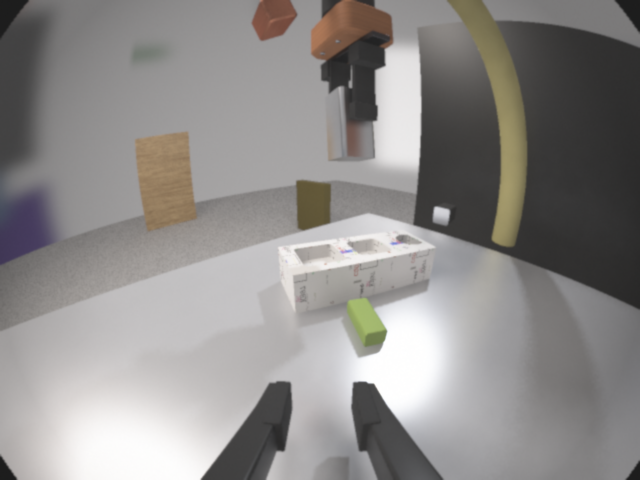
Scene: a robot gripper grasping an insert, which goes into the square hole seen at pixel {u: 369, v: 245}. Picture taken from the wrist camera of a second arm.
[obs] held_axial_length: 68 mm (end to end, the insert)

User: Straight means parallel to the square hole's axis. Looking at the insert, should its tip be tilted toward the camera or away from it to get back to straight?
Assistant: away
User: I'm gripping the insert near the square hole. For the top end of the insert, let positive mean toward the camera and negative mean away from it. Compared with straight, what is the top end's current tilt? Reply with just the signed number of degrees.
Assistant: -8.4
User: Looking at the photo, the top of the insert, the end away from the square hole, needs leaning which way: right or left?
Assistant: right
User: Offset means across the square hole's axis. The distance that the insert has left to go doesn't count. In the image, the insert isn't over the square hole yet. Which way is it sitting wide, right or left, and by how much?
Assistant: Left, 22.3 mm
